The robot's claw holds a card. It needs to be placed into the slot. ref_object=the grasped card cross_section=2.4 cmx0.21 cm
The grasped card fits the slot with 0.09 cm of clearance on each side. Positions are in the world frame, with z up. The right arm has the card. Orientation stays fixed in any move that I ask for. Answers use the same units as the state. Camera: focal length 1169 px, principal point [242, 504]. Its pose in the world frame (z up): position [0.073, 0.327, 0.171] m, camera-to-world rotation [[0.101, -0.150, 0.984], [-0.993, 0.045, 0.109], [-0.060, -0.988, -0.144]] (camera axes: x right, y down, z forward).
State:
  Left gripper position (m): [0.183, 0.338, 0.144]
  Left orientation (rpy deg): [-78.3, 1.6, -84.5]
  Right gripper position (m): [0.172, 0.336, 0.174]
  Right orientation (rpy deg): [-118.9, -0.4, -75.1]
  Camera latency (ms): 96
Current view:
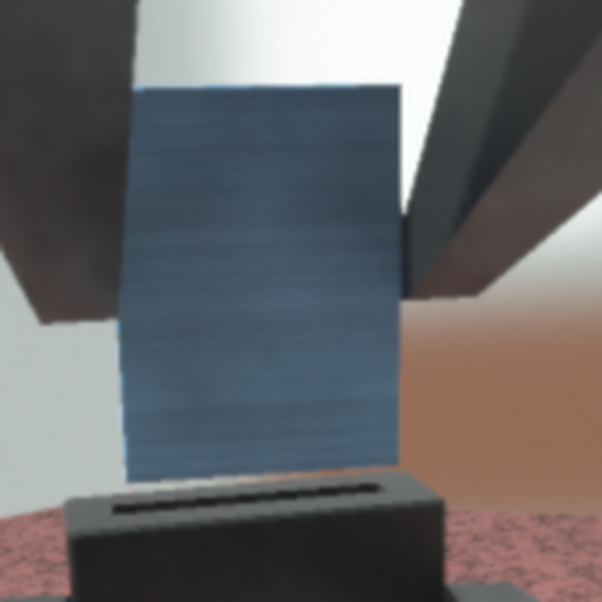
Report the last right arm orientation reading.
[-118.9, -0.4, -75.1]
